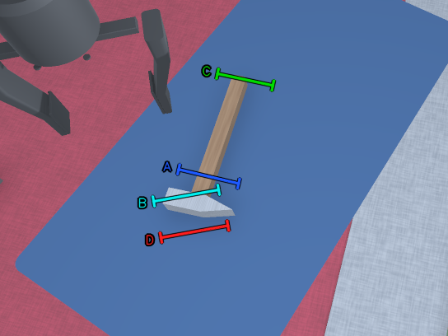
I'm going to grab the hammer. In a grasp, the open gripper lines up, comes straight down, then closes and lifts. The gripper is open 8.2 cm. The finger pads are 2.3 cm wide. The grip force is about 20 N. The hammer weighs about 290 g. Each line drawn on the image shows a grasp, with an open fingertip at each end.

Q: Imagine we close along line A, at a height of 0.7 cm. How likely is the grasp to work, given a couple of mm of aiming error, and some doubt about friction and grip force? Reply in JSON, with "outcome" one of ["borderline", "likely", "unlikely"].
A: {"outcome": "likely"}
